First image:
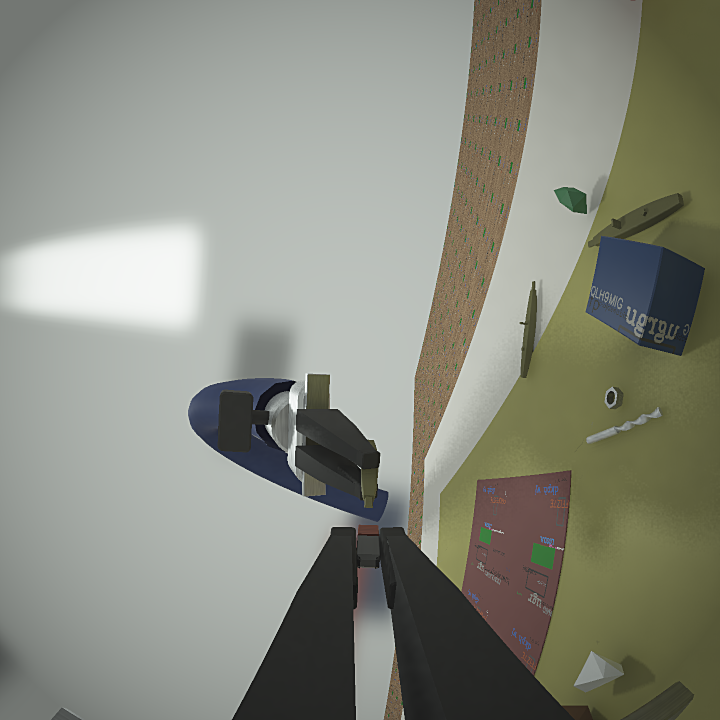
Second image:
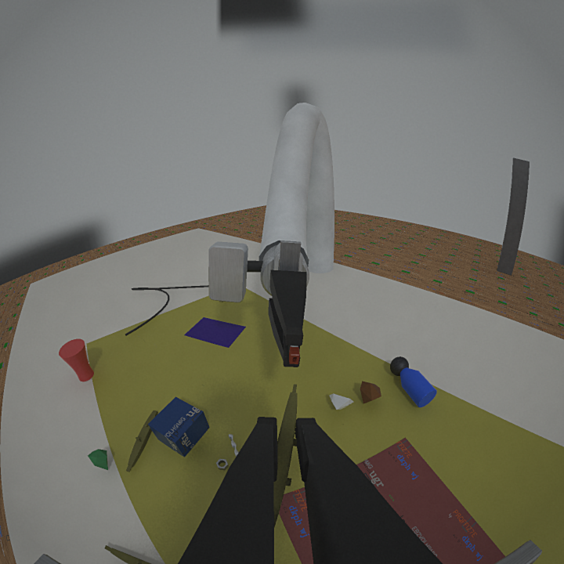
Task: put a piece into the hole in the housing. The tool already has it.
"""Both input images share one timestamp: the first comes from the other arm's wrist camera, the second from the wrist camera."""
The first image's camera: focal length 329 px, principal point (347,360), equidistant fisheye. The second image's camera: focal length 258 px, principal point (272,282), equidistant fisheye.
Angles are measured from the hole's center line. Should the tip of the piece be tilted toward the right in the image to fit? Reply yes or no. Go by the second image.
no
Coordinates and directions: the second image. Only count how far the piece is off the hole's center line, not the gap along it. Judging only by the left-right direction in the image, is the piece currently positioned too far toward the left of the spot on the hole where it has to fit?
Yes
